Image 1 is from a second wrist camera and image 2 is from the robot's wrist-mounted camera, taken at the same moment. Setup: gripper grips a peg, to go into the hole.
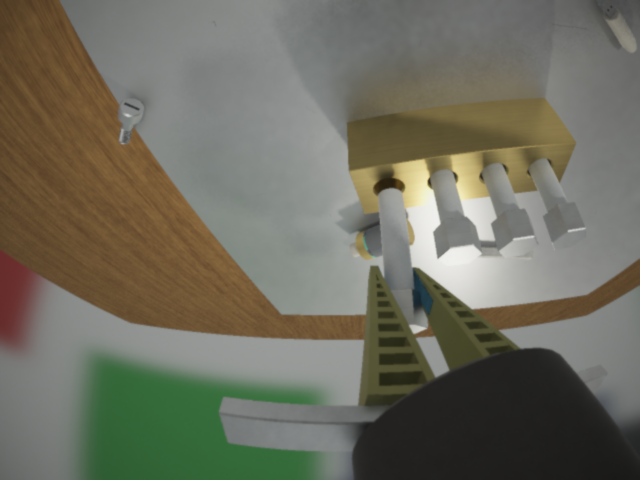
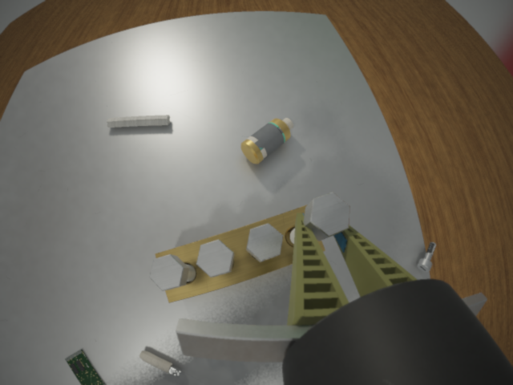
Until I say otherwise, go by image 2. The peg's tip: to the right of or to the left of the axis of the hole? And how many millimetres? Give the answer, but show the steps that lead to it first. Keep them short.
Tip at x=298, y=236, hole at x=296, y=236
Gap along the axis ≈ 7.4 mm
Pushed straight in, it lands at x=296, y=237
Its miss has a component of 0.3 px right
Scale that way ≈ 1.1 px/mm
Offset = 0.3 / 1.1 = 0.3 mm
Answer: Right, 0.3 mm
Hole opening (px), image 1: x=389, y=188
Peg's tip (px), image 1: x=390, y=196
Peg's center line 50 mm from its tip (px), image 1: x=398, y=272
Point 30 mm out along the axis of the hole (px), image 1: x=393, y=229
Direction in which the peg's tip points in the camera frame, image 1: [0.04, -0.87, 0.49]
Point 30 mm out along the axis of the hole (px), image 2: x=304, y=230
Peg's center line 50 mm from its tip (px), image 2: x=315, y=225
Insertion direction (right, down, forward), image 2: [-0.05, 0.33, 0.94]
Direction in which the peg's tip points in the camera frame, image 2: [-0.05, 0.33, 0.94]
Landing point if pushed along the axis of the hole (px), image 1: x=389, y=187
